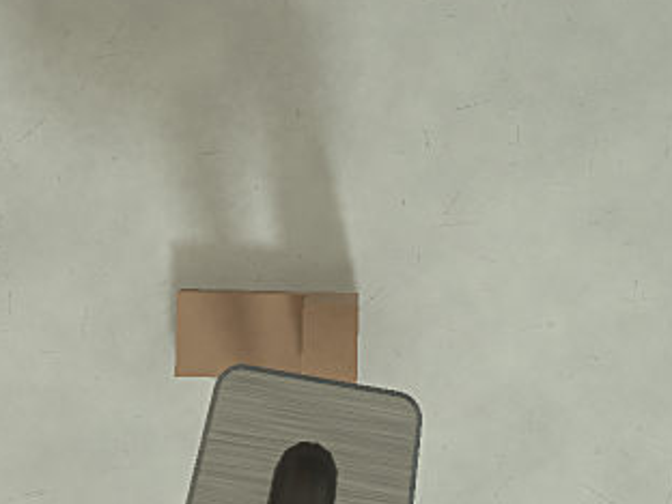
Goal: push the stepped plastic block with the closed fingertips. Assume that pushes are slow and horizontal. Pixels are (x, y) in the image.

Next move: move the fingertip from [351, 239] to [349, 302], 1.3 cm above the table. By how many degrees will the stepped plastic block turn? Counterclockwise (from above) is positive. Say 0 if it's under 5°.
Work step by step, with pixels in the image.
In the image, it goes mostly down.
The center of mass is at [293, 338].
The push's line passes right of the center of mass.
Pushing down, right of the center of mass, turns it clockwise.
Answer: -23
